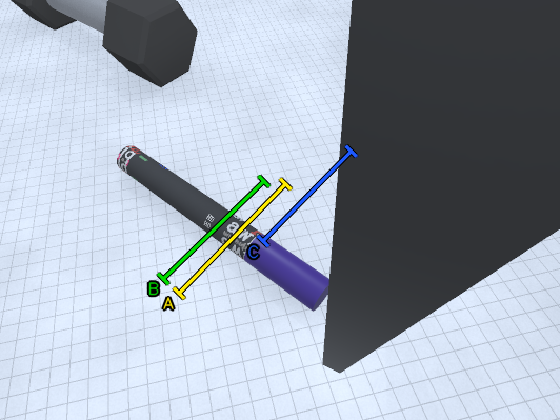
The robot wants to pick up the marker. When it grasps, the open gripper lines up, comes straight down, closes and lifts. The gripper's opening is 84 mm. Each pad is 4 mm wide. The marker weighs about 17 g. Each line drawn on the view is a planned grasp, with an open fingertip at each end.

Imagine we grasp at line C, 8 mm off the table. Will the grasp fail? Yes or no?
Yes
